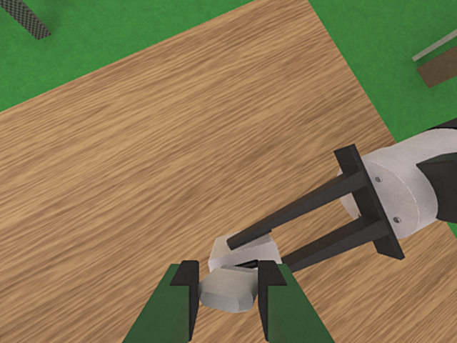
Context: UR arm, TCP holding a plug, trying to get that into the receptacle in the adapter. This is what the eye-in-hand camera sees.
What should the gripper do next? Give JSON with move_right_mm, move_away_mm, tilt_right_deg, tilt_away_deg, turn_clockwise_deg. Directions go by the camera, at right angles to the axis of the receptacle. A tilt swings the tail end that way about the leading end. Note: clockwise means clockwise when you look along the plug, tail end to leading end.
{"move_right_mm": 0.0, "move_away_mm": -0.1, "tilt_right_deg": 19, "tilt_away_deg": 2, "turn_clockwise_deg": -16}

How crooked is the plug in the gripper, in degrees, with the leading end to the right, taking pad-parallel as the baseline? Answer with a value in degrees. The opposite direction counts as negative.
20

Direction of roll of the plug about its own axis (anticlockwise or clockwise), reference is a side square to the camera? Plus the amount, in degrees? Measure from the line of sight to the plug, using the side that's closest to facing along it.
Anticlockwise, 35 degrees
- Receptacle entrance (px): [240, 268]
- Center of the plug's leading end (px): [240, 271]
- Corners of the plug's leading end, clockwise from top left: [221, 264], [261, 270], [261, 278], [221, 271]
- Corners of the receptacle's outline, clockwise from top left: [220, 269], [258, 258], [260, 266], [222, 277]
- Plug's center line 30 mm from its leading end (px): [223, 295]
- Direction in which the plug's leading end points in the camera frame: [0.35, 0.08, 0.94]
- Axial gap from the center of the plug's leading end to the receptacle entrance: 4 mm
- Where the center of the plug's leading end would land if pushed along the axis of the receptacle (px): [240, 268]
